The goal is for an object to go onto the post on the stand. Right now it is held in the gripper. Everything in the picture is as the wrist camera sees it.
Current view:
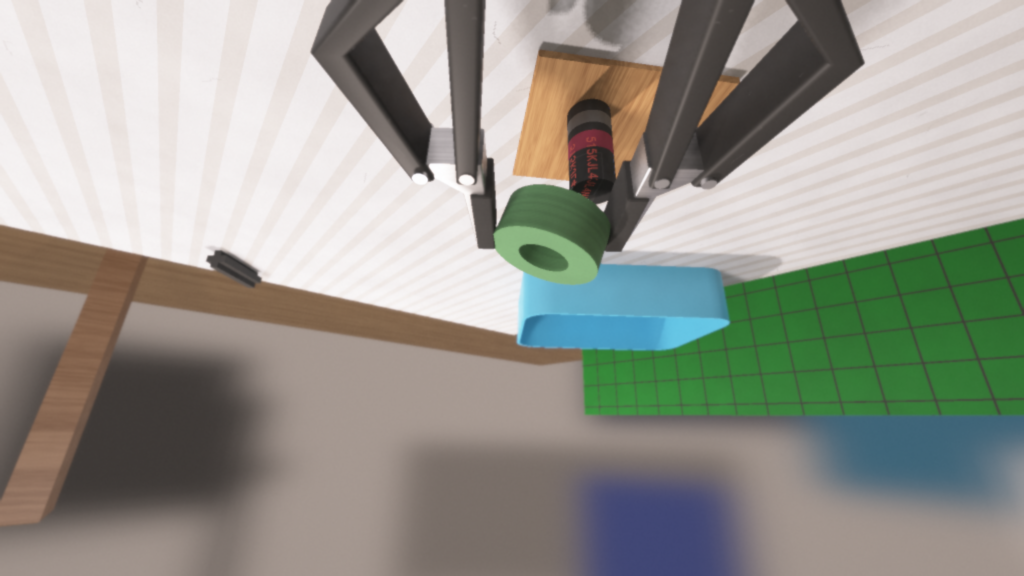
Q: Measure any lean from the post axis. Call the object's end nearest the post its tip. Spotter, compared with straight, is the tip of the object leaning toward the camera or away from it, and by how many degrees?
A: Away from the camera, 4°
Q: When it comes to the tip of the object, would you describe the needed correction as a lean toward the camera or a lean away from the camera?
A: Toward
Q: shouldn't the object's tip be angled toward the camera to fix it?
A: yes
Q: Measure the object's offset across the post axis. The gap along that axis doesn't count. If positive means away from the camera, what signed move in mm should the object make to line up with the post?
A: +4.1 mm
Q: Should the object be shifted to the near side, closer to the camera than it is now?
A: No
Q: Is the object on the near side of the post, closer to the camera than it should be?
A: Yes
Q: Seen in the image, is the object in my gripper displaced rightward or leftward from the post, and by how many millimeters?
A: Leftward, 15.6 mm
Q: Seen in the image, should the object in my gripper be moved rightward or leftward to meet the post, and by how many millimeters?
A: Rightward, 15.6 mm
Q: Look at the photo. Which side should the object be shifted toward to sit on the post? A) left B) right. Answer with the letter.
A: B
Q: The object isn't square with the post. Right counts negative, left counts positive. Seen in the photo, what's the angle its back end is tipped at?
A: 19°
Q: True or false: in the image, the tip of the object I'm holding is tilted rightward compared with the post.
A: True
